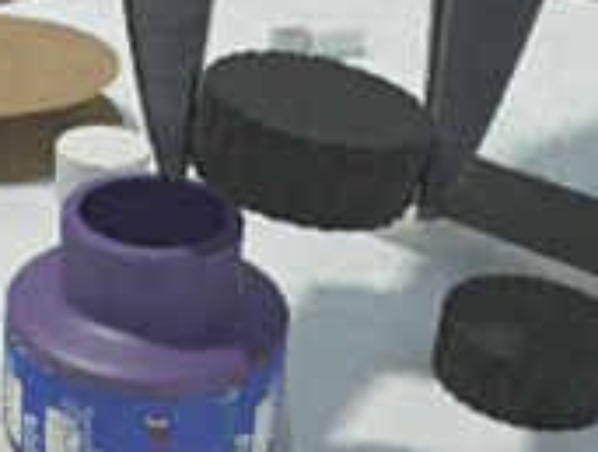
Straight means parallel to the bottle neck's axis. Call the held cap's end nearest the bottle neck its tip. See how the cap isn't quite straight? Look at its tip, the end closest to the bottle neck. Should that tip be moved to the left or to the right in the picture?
Right
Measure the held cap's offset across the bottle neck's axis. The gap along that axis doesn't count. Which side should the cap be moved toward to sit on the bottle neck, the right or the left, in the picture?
left
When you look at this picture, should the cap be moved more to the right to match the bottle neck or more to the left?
left
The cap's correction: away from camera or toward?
Away from the camera.
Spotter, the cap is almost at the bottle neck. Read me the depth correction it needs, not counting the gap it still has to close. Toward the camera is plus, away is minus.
-6.5 mm
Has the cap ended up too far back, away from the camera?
No
